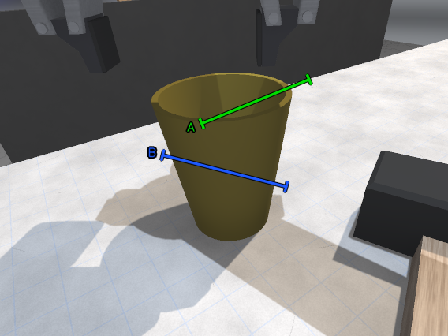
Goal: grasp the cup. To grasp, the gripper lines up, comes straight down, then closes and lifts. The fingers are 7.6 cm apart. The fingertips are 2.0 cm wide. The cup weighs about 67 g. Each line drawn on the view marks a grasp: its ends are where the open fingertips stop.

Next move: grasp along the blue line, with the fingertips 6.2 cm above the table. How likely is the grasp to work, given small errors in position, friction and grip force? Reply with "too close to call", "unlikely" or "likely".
unlikely
